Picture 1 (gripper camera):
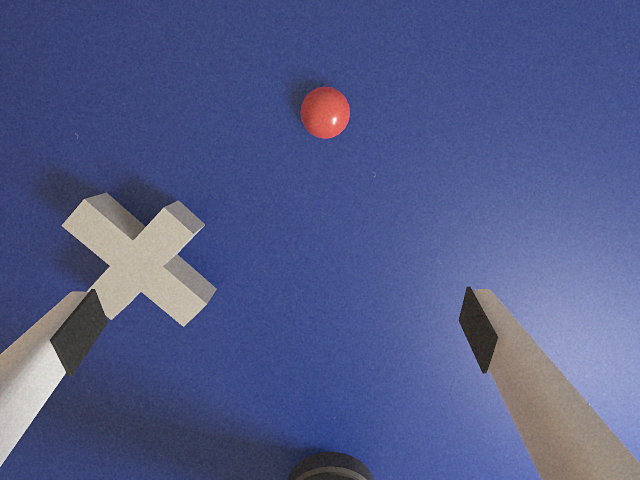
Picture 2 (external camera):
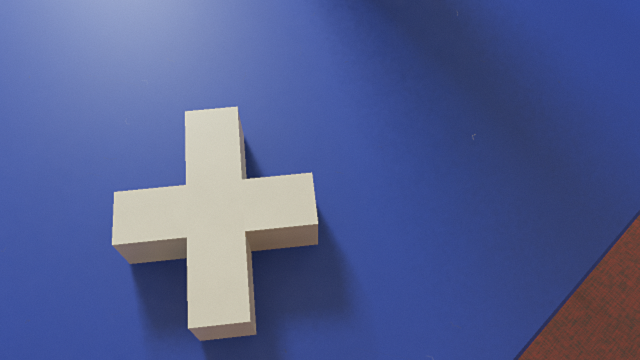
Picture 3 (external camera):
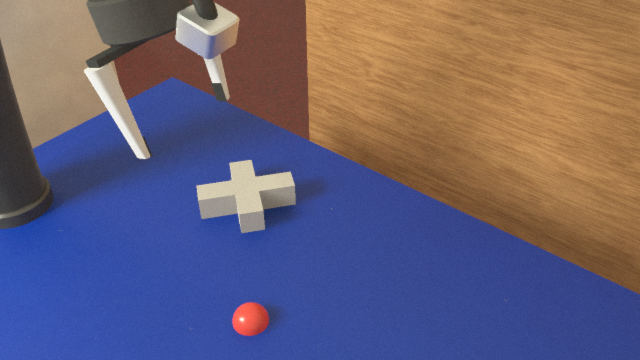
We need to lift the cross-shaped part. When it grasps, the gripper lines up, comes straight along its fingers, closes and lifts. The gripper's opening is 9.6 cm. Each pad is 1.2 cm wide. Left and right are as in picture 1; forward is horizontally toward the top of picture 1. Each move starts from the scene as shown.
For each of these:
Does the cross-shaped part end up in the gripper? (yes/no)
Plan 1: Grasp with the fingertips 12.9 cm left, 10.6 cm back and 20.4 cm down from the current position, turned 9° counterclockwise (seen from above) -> no
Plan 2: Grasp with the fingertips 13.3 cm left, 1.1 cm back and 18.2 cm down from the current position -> no
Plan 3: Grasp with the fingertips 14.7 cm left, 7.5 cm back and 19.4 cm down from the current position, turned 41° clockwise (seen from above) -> yes
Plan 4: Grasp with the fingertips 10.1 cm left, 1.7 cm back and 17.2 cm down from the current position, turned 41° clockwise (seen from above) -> no
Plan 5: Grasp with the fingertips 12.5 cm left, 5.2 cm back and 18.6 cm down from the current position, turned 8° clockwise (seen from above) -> yes
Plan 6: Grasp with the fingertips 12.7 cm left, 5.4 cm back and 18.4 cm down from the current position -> yes
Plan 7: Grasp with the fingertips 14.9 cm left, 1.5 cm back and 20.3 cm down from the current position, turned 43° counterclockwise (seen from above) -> yes
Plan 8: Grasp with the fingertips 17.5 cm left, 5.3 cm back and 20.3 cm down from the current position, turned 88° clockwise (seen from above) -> no
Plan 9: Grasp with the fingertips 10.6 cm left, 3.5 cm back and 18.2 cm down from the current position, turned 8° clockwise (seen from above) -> no
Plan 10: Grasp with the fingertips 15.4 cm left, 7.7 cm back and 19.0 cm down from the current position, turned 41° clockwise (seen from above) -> yes
